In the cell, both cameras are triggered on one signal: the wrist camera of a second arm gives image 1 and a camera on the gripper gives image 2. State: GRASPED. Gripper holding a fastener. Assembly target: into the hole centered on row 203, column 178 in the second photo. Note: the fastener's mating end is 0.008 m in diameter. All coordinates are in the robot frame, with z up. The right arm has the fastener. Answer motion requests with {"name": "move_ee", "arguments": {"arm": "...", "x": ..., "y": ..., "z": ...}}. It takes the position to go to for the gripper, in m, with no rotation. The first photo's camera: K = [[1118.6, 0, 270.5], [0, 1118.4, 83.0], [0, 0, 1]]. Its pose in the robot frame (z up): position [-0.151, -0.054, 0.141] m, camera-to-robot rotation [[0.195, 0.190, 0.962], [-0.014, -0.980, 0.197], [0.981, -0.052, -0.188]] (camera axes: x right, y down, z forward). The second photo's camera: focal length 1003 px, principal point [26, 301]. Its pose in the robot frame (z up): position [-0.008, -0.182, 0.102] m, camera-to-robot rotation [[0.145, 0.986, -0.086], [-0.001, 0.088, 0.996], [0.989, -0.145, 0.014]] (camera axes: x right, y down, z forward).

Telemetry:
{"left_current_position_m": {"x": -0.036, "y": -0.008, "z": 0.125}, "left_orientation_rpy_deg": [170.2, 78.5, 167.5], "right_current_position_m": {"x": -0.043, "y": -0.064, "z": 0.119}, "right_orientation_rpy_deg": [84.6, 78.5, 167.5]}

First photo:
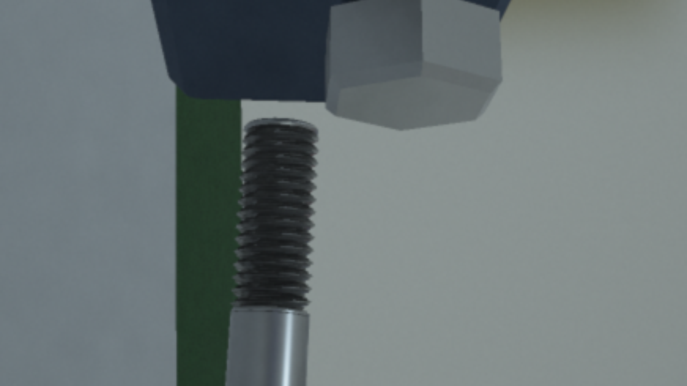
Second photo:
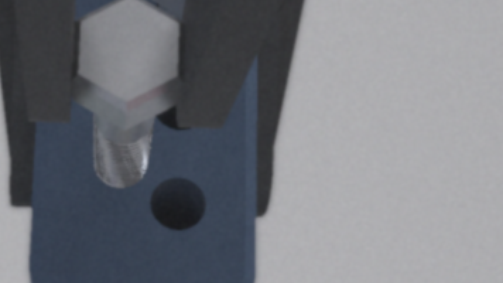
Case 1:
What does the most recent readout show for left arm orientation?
[170.2, 78.5, 167.5]

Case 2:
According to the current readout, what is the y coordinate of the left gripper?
-0.008
